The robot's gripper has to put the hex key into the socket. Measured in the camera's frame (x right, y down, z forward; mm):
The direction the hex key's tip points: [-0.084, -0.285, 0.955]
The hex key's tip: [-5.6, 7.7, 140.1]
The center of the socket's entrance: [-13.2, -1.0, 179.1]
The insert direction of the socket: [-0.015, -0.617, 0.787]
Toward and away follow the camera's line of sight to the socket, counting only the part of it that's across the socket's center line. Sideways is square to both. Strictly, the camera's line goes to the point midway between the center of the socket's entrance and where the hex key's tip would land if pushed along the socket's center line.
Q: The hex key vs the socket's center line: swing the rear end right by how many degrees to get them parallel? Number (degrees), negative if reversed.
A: -2
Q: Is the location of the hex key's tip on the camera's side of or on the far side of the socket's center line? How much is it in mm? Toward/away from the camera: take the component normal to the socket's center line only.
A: Camera's side, 17.7 mm
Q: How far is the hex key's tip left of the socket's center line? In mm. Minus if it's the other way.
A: -5.8
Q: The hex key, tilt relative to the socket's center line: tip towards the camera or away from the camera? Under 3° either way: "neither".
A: Away
